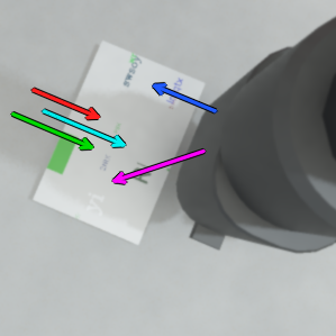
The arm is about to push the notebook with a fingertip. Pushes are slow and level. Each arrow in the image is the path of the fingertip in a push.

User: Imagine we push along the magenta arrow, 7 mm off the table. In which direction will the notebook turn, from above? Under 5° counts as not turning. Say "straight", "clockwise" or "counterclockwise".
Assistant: clockwise
